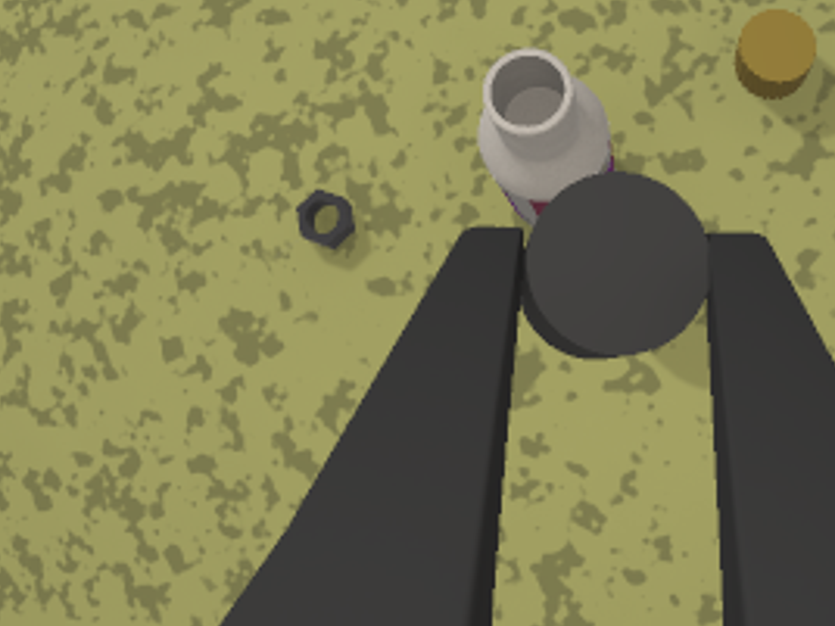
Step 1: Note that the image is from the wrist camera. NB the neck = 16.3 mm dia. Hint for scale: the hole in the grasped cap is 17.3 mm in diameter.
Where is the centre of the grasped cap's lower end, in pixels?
[594, 283]
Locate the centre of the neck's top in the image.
[527, 90]
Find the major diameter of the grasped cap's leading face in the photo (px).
155 px
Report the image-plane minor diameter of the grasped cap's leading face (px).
151 px
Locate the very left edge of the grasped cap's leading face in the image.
[516, 280]
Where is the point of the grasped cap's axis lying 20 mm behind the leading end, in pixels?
[617, 264]
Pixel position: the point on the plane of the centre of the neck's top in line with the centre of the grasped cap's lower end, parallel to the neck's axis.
[605, 307]
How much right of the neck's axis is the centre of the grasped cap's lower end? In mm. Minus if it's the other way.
+14.1
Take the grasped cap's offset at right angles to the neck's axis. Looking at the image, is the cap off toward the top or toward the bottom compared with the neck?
It's off toward the bottom of the image.
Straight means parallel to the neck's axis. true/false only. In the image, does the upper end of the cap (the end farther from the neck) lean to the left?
false
